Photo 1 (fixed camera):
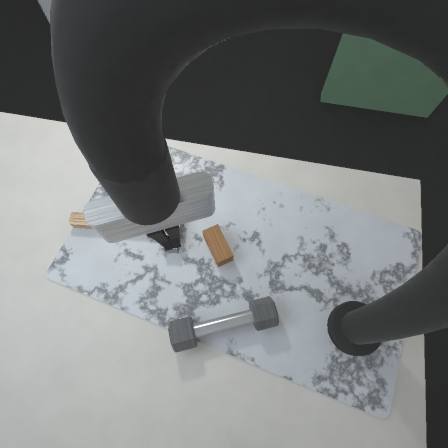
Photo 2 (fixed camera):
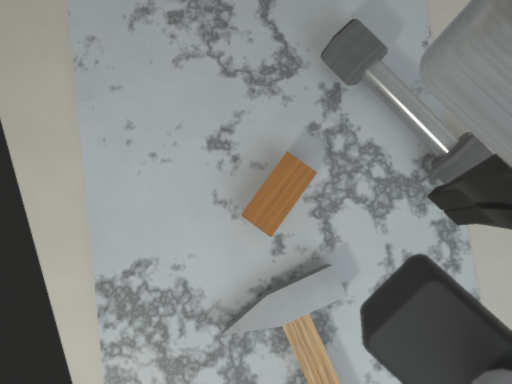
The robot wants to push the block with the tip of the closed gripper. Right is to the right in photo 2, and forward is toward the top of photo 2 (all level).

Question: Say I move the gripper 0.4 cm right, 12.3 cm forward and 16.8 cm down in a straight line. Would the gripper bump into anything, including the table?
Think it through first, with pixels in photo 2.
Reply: Path of the gripper's tip: [447, 205] to [366, 83]
Height above the table: 18.7 cm to 2.0 cm
After 19.9 cm, a finger hits the dumbbell at [379, 91].
Answer: Yes.
